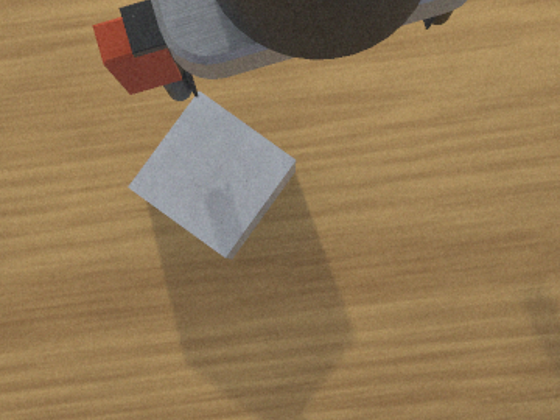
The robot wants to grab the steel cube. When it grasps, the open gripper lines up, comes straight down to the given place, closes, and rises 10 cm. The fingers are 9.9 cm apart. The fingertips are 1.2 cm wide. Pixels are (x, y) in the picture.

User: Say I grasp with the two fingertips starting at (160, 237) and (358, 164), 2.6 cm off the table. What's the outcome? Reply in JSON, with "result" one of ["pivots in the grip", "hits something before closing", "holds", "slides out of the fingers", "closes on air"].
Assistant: {"result": "slides out of the fingers"}
